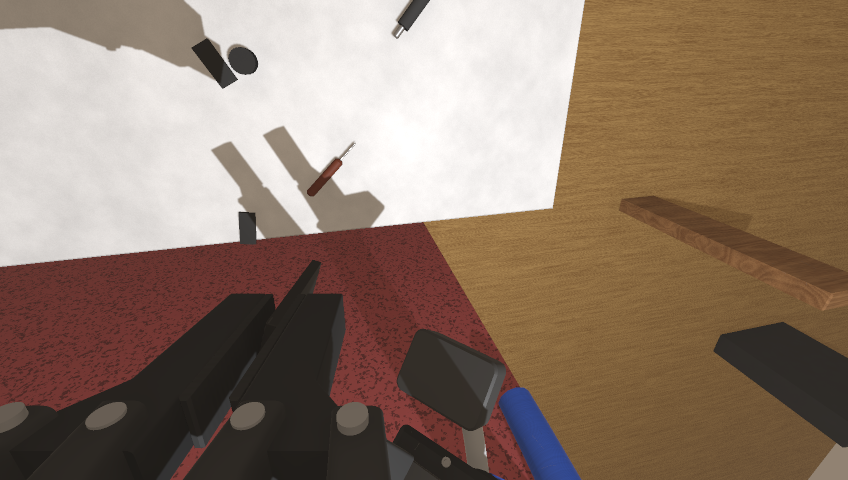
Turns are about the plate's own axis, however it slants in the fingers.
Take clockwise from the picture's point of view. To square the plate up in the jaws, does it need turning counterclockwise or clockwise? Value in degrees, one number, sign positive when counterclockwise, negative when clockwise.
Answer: 20
